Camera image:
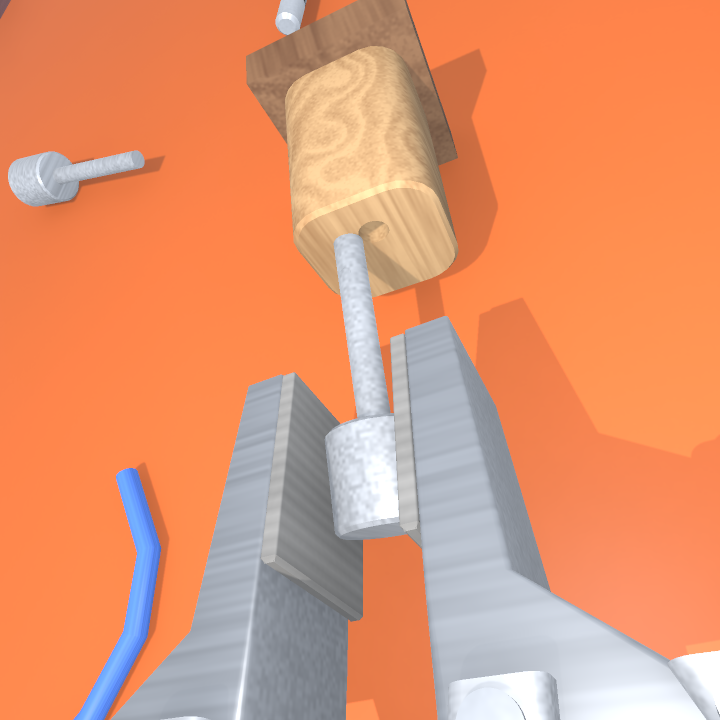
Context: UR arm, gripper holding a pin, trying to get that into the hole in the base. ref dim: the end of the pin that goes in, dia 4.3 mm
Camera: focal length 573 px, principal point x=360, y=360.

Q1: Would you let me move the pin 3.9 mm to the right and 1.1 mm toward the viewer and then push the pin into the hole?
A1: Not yet. Swing the pin's back end 5° toward the viewer, pivoting on its tip. Then make that move, and guide it straight in.
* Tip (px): x=348, y=242
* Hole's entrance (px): x=373, y=231
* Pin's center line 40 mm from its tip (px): x=389, y=519
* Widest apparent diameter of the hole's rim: 31 px
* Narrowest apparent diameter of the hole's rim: 21 px
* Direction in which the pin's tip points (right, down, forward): [-0.13, -0.90, 0.41]

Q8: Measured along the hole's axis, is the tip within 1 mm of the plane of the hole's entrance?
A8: Yes
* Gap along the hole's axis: 0.4 mm
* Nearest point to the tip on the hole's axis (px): x=374, y=233
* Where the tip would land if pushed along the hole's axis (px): x=347, y=240
